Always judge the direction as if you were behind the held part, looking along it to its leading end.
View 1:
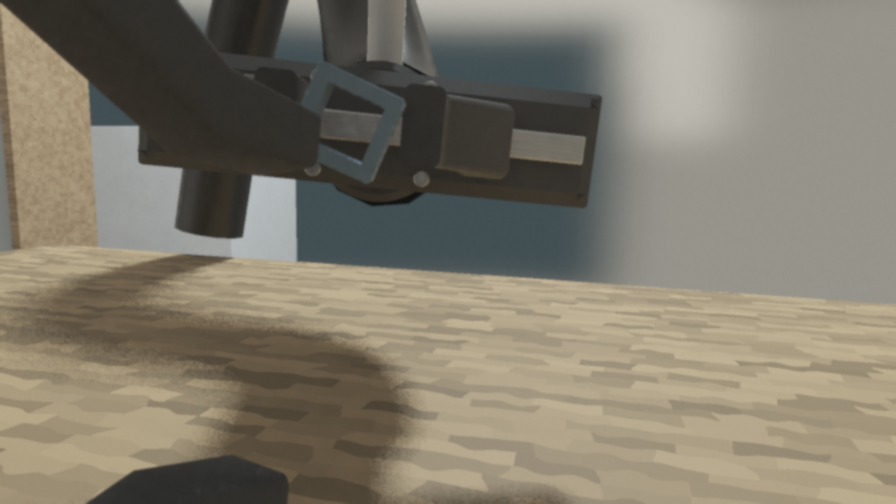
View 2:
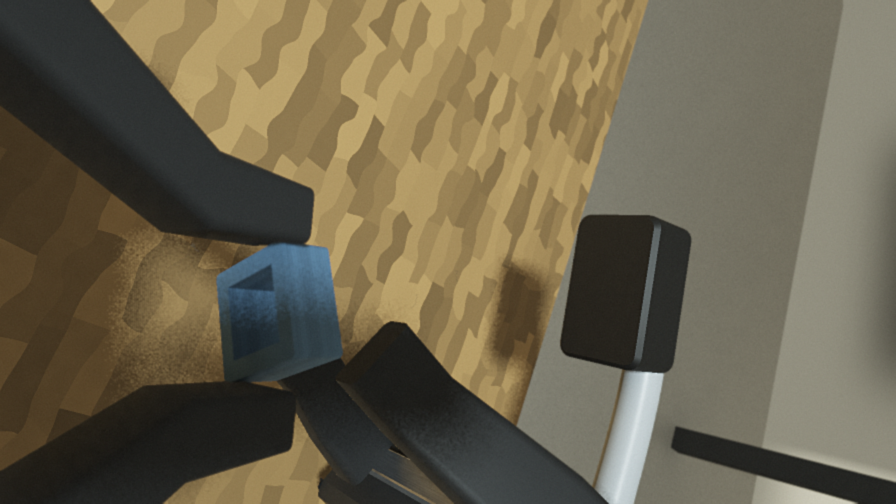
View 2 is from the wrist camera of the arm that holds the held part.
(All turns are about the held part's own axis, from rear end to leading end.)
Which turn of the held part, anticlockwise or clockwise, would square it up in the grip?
clockwise
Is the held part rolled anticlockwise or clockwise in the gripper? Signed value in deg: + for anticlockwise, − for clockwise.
+18.9
